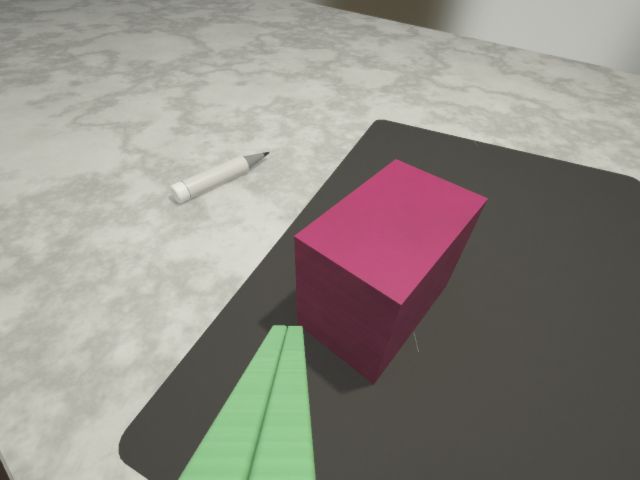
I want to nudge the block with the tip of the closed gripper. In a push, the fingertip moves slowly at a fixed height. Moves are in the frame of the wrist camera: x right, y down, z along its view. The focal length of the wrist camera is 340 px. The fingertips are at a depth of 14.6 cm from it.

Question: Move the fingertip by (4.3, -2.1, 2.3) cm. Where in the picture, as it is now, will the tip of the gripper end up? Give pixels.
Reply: (377, 284)

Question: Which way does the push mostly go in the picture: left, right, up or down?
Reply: right

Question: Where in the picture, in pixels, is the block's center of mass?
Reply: (385, 266)

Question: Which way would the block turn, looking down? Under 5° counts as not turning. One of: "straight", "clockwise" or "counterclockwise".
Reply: counterclockwise

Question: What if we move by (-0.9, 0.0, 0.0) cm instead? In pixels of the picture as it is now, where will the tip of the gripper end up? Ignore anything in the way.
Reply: (265, 340)

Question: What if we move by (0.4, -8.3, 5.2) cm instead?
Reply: (302, 171)
